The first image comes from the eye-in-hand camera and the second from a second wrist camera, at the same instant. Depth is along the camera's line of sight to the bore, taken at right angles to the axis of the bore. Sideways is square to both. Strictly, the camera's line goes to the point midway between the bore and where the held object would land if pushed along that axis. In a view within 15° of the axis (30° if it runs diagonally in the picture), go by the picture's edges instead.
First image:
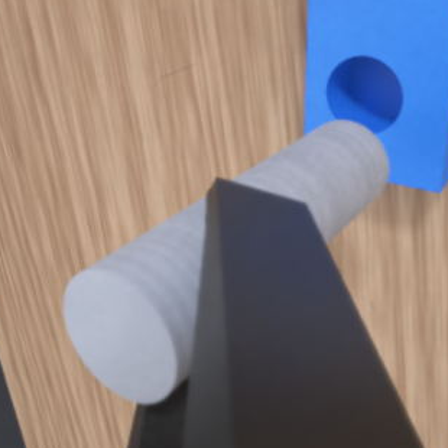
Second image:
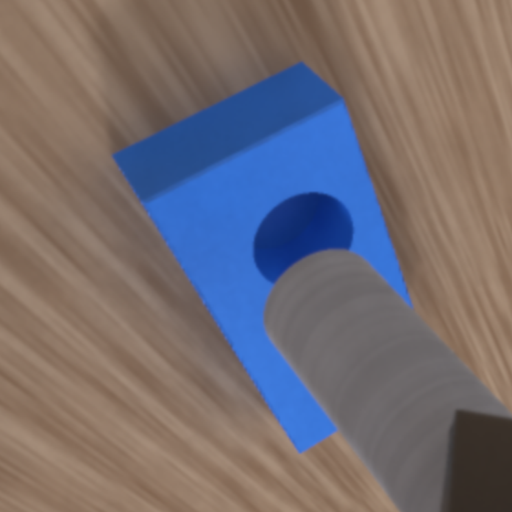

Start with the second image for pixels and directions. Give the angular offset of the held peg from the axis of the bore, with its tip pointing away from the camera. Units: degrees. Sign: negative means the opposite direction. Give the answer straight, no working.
-2

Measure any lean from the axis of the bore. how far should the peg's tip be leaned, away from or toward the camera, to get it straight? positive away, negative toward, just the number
+2°

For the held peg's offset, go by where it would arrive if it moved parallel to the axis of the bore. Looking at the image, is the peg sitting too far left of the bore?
Yes

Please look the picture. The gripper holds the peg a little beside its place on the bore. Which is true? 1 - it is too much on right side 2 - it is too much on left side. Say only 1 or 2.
2

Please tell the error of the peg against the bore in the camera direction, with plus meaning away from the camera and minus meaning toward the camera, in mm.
-9 mm

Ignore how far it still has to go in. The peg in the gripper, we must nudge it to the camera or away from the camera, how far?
Away from the camera, 9 mm.

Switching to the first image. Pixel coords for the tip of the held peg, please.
[345, 164]

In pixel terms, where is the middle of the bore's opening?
[363, 95]

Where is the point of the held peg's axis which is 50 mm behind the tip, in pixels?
[225, 255]

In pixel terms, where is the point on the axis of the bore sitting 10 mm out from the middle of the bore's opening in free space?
[348, 106]

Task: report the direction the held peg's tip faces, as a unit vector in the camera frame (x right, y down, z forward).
[0.55, -0.33, 0.77]

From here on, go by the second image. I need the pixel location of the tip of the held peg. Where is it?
[321, 303]

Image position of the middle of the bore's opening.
[304, 241]

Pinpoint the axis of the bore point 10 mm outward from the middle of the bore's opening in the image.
[327, 268]

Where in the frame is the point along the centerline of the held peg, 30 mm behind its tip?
[416, 415]

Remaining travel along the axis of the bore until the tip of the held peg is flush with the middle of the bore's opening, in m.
0.026 m

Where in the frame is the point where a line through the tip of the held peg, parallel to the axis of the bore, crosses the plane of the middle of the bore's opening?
[259, 226]

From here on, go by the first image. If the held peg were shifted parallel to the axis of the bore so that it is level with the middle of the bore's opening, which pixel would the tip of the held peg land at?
[385, 129]
